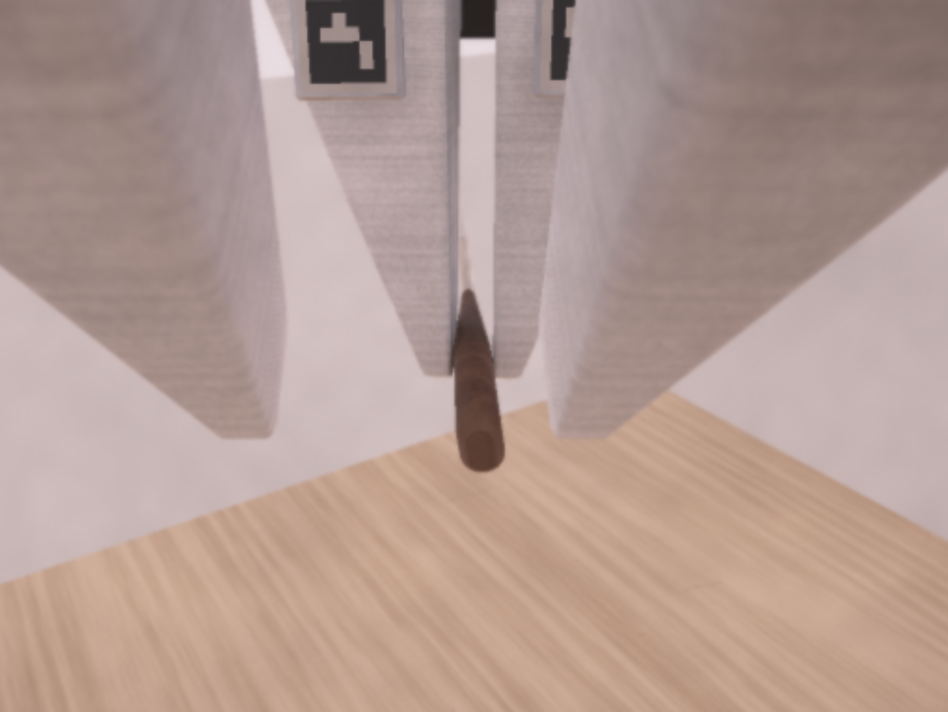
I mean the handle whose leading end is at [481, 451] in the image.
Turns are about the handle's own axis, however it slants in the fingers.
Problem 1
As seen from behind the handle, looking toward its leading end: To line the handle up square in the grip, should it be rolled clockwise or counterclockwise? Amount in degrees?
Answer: Counterclockwise, 9°
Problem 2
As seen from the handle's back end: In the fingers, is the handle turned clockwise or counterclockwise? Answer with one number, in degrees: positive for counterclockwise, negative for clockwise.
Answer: -9
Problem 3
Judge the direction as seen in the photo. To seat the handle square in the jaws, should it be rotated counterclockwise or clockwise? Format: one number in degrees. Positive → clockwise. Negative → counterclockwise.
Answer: +9
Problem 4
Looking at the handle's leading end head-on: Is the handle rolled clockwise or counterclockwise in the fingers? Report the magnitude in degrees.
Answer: Counterclockwise, 9°
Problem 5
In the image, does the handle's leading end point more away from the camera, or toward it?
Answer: Toward
